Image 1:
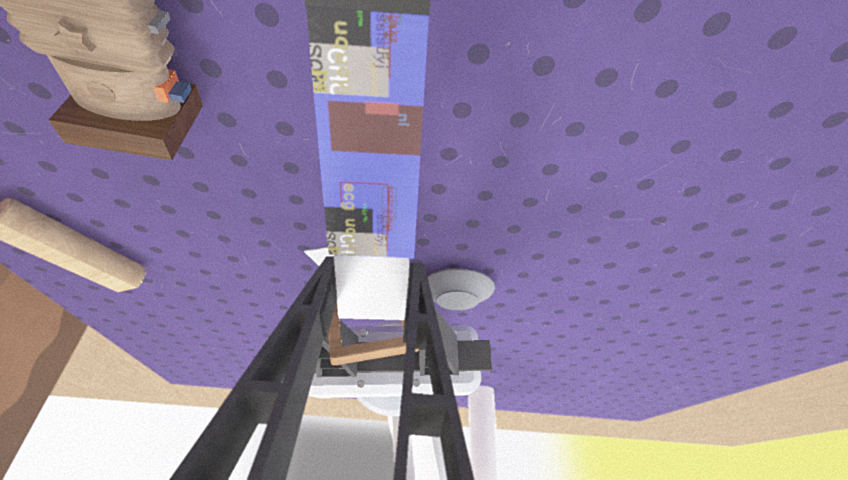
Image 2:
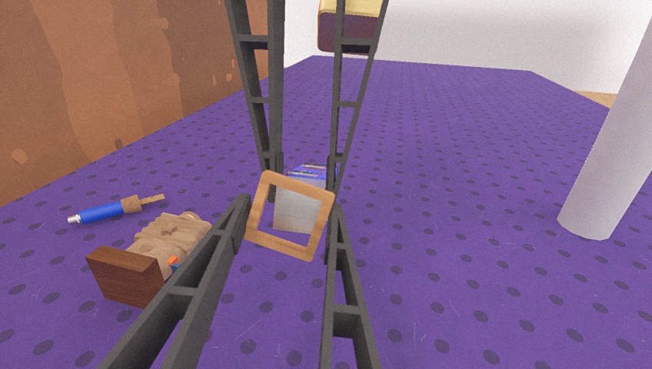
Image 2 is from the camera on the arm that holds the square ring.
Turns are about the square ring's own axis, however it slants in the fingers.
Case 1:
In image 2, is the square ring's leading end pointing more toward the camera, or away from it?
away
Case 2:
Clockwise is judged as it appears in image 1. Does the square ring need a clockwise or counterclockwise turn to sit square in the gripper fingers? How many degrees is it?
13 degrees clockwise
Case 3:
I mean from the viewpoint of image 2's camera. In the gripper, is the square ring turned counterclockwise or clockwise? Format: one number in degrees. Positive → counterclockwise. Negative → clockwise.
-13
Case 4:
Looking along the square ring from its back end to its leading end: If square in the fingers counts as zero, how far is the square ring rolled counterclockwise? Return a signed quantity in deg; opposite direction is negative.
-13
